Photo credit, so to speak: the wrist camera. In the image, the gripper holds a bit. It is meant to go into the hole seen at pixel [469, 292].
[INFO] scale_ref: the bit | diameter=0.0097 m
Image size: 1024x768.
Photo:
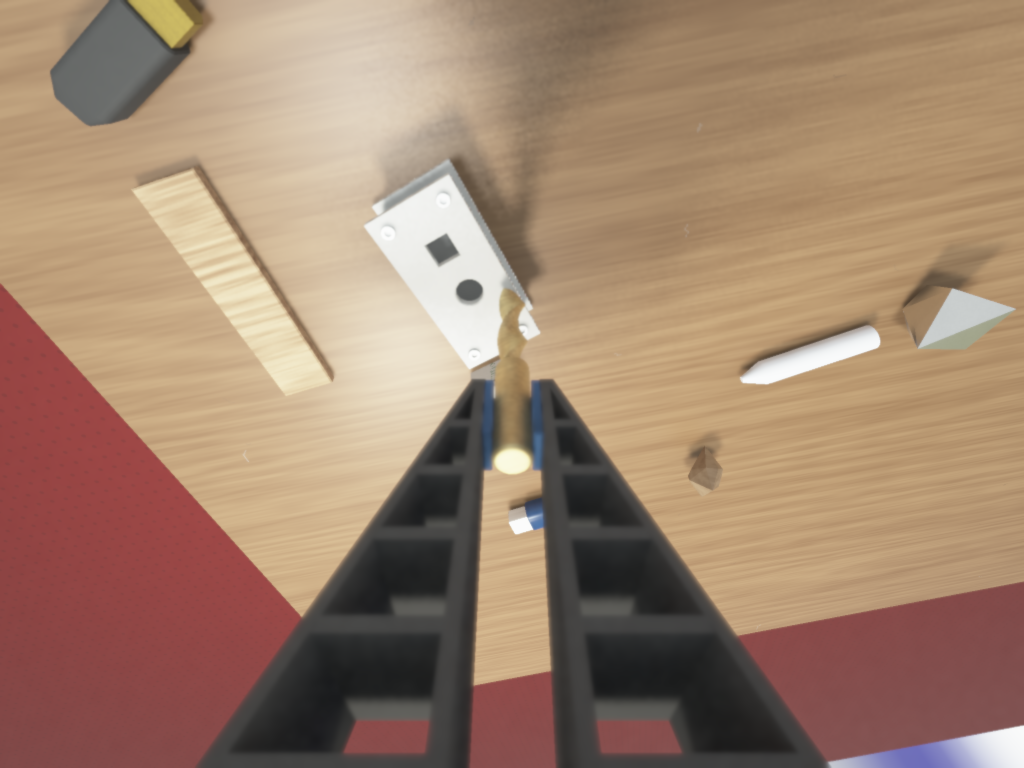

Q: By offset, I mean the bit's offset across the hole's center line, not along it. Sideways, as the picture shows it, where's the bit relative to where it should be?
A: Too far right

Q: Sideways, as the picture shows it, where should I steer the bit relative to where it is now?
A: Further left

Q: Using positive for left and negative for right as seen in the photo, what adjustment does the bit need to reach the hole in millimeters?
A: +15.0 mm

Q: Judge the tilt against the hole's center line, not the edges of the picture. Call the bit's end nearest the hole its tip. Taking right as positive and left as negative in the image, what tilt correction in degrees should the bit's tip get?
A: -6°

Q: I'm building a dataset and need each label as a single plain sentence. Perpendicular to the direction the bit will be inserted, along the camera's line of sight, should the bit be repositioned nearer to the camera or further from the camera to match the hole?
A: It should be repositioned nearer to the camera.

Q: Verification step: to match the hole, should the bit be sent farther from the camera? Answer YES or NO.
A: NO

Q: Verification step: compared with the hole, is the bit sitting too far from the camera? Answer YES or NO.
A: YES
